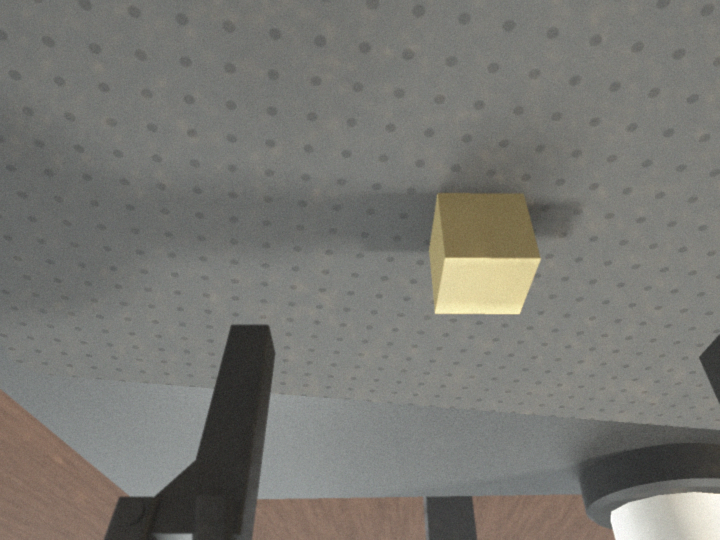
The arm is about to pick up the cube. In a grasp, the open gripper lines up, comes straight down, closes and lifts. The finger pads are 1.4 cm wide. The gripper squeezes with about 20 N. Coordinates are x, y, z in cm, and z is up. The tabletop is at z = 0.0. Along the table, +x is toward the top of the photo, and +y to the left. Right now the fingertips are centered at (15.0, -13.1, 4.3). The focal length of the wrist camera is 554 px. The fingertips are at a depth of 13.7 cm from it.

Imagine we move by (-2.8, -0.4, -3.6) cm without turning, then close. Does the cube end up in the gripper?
No

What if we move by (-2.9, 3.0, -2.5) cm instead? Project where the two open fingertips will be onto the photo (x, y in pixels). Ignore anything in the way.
(198, 321) and (541, 324)

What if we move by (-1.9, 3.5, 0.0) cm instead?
(154, 376) and (549, 379)

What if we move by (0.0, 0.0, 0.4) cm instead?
(270, 354) and (717, 357)
